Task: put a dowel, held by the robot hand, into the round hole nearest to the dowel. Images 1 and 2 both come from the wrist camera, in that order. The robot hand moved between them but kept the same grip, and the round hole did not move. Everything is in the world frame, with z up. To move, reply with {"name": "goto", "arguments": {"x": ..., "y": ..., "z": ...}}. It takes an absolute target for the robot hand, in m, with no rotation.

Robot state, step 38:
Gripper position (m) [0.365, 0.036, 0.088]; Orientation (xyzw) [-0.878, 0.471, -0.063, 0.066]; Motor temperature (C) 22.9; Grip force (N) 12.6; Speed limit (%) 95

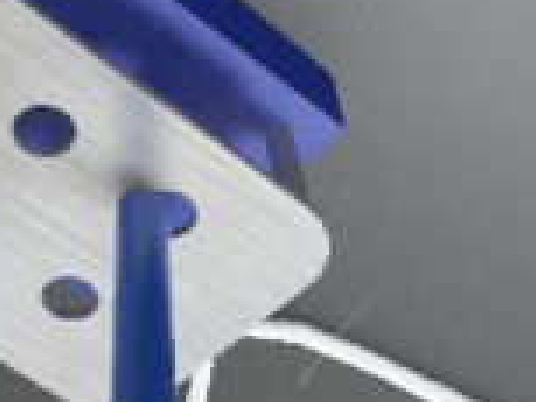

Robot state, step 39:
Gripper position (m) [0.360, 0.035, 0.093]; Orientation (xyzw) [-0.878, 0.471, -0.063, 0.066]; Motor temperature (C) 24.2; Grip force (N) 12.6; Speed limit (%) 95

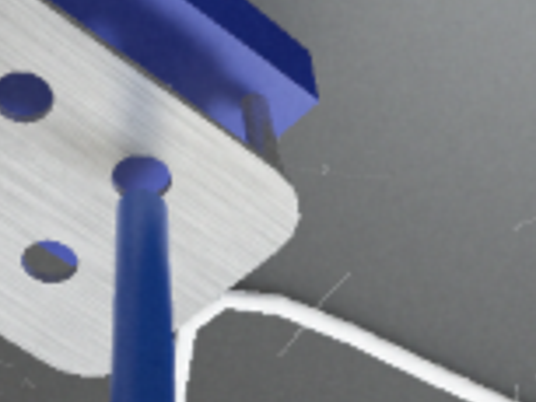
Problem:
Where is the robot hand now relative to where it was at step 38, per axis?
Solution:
[-0.005, -0.001, 0.005]

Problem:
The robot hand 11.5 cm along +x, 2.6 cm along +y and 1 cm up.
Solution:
{"name": "goto", "arguments": {"x": 0.475, "y": 0.061, "z": 0.103}}
